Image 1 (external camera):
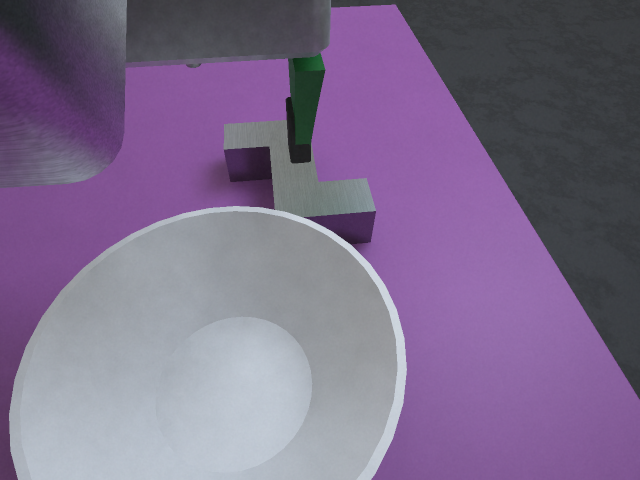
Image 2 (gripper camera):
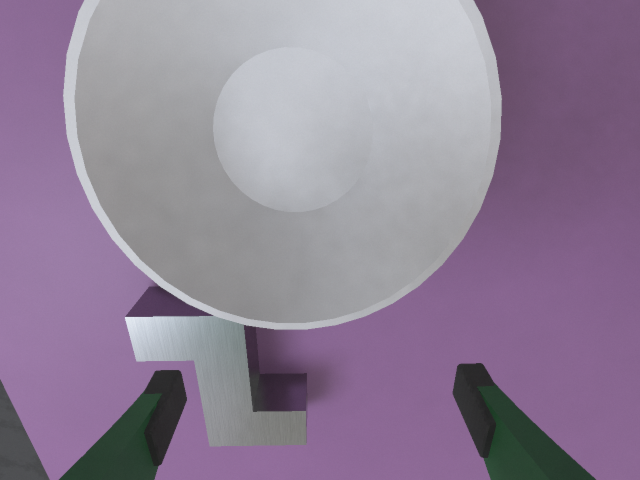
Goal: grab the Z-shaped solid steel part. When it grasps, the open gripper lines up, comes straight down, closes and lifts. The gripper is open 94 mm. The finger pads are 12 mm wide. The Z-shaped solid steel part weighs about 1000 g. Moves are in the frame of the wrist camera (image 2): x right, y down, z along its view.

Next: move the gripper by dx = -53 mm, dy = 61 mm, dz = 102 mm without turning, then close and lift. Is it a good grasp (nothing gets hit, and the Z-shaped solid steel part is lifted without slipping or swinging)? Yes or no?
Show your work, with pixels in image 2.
Open fingertips: (161, 417) and (310, 413)
Their height above the table: 15 mm
Way in: clear.
The fingers overlap it by 15 mm from their tips.
Width at the pads: 59 mm
Once gripped, the pads press on it head-on.
Weight: about 1000 g
Center of mass: (230, 367), 41 mm horizontally from the middle of where it's gripped
That's more twist than the pads can resist.
Answer: No
